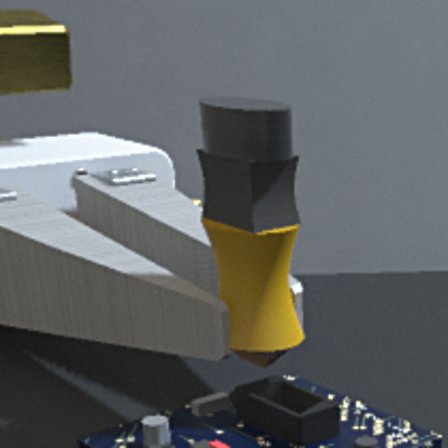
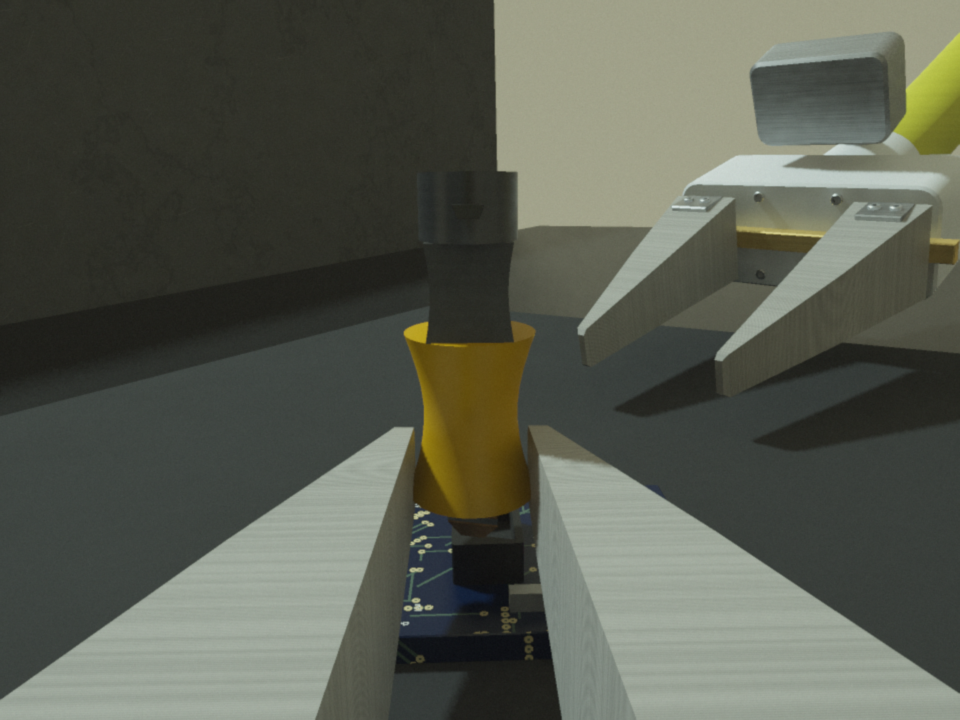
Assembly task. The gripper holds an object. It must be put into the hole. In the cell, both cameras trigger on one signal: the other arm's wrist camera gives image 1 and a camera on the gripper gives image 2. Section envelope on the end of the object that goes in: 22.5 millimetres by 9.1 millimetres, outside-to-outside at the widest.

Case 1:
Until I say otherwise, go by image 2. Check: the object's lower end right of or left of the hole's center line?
Left
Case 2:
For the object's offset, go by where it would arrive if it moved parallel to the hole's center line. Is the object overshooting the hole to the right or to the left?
left
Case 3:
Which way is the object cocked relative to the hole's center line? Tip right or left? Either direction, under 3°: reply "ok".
ok
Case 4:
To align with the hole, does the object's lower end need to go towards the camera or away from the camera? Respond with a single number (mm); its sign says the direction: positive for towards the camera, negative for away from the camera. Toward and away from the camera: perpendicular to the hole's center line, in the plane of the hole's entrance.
-16.0
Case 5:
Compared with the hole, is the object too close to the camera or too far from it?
Too close
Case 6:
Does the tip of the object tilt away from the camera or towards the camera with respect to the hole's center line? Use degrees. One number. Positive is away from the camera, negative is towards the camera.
-1
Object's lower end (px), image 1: (258, 361)
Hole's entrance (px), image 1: (286, 395)
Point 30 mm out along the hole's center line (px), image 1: (281, 287)
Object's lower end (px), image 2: (472, 525)
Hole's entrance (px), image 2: (485, 513)
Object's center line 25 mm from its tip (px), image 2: (470, 405)
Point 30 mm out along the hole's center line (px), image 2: (482, 382)
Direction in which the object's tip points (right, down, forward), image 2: [0.01, 0.98, 0.22]
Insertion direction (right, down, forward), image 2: [0.03, 0.97, 0.24]
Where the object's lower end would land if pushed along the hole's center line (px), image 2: (473, 548)
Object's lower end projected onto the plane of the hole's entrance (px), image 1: (259, 377)
